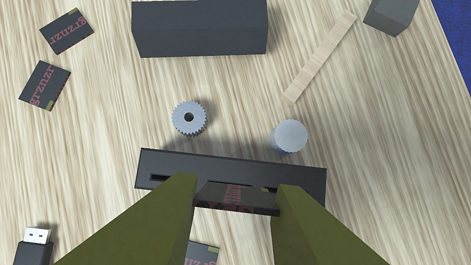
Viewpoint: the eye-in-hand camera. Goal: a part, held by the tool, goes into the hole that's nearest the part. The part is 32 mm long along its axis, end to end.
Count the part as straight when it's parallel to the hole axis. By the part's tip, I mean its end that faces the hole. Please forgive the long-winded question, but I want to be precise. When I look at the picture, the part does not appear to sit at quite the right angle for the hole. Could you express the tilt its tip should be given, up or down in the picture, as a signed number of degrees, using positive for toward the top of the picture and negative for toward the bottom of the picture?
-6°

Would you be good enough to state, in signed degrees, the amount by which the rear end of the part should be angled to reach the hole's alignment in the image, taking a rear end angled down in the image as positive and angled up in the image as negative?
-6°

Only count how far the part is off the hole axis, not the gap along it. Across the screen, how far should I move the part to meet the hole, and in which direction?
2.2 mm to the left

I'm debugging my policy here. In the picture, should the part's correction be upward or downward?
Downward

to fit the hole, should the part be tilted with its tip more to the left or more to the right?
left

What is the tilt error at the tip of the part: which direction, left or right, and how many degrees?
Right, 3°
